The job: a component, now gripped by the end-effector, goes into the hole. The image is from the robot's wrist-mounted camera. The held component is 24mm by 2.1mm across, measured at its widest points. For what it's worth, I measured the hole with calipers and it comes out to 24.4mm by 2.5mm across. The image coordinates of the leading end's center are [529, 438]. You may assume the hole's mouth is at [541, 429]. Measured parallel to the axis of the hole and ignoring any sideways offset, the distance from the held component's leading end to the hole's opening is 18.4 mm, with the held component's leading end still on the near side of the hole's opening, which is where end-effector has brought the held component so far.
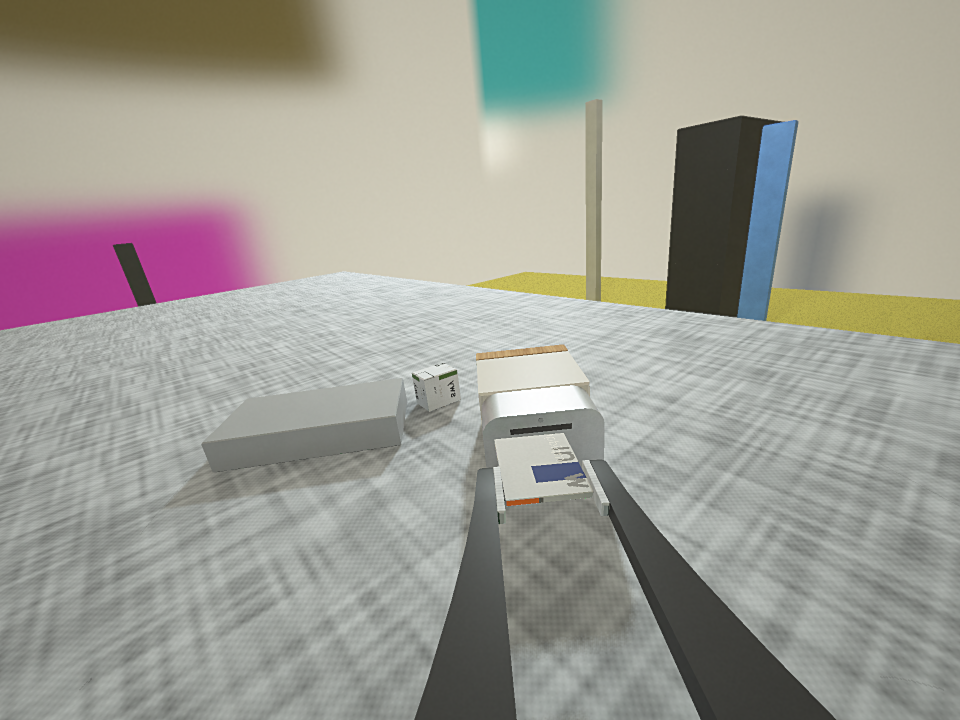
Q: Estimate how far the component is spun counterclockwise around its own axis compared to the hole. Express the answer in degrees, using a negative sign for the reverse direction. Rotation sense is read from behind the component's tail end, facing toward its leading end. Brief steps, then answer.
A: Across its leading end, its midline runs from [494, 441] to [563, 435]
Matched to the hole, that would run from [494, 442] to [563, 434]
So it's rolled about 2° clockwise
Answer: -2
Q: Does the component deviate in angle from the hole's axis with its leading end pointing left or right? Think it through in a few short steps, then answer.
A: Leading end at [529, 438]
30 mm back along its center line: [548, 494]
If it were straight, that would be at [544, 495]
The difference has a component of 4.2 px right
At about 3.64 px/mm, that's 4.2 / 3.64 = 1.2 mm
Its tail end leans asin(1.2 / 30) = 2° that way, so its leading end points left
Answer: left
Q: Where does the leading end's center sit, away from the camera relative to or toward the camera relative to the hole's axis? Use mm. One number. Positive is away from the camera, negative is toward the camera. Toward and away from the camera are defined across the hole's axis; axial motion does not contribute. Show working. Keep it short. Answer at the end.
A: Leading end at [529, 438], hole at [541, 429]
Gap along the axis ≈ 18.4 mm
Pushed straight in, it lands at [522, 413]
Its miss has a component of 20.0 px toward the camera
Scale that way ≈ 2.25 px/mm
Offset = 20.0 / 2.25 = 8.9 mm
Answer: -8.9
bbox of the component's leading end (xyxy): [494, 432, 563, 444]
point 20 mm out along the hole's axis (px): [550, 457]
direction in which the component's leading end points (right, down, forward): [-0.08, -0.35, 0.93]
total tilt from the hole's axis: 2°
